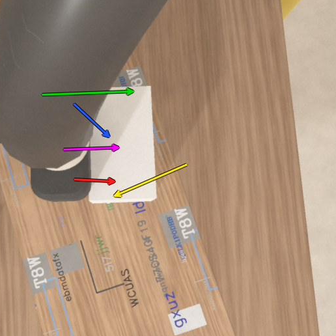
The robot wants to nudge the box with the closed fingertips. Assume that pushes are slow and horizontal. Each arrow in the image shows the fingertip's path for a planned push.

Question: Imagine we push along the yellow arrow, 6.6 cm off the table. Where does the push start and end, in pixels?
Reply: From (186, 164) to (114, 195)

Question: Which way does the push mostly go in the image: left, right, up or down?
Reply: left

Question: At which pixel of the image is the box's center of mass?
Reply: (120, 147)

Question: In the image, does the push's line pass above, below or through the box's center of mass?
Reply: Below it

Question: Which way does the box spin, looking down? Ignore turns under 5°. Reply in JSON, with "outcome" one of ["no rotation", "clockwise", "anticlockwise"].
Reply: {"outcome": "clockwise"}
